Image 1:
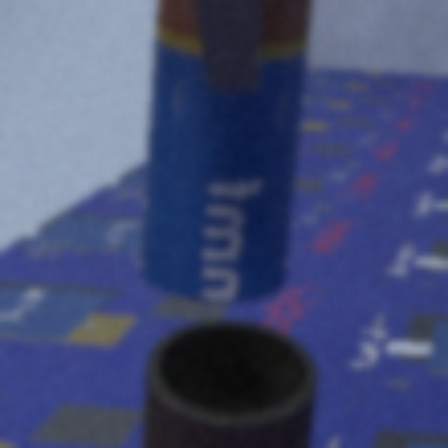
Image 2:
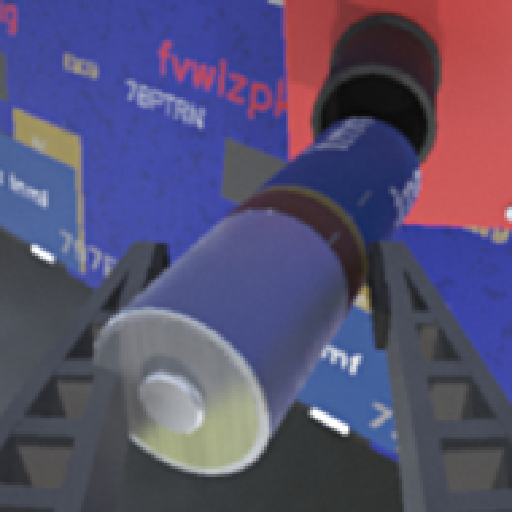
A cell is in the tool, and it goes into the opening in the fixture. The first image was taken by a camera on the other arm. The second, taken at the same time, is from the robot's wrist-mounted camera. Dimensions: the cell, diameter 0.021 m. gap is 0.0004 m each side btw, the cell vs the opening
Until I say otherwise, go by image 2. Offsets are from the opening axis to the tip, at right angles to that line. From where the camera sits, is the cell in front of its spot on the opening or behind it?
behind
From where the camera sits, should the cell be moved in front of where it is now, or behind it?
in front
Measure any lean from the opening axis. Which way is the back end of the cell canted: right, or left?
It's canted left.
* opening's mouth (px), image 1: (232, 367)
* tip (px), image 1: (212, 275)
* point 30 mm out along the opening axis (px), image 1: (247, 194)
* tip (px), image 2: (365, 173)
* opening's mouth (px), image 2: (373, 126)
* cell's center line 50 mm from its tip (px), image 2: (252, 306)
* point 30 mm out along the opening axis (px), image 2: (360, 181)
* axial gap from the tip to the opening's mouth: 16.0 mm
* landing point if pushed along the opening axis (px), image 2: (371, 144)
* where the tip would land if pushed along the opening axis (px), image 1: (205, 365)
